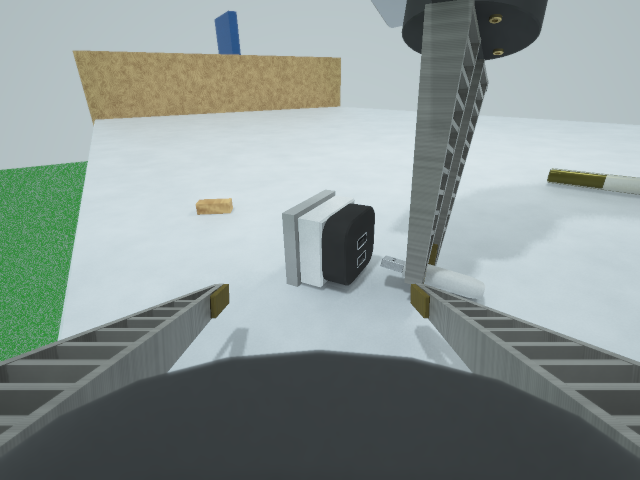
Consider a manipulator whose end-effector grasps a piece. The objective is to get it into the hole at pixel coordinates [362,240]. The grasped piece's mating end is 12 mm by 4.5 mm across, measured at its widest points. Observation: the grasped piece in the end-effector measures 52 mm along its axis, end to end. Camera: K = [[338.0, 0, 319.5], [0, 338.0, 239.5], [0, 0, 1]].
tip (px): (383, 260)
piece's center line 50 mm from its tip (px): (477, 289)
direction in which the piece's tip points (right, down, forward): [-0.91, -0.28, 0.30]
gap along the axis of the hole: 13.0 mm
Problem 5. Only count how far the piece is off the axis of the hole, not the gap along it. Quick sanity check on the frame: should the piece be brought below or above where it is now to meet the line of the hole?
Above
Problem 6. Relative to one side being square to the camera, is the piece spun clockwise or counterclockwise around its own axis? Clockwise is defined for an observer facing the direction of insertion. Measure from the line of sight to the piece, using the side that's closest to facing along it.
counterclockwise
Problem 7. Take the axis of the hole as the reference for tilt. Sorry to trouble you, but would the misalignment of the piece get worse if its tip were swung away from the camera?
No
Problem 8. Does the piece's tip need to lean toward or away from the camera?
It needs to lean away from the camera.
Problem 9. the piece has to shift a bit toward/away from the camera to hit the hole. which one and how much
toward, 3.7 mm
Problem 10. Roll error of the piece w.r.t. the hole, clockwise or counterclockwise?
clockwise
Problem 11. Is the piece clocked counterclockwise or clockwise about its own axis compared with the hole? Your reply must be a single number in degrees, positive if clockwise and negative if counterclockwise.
17
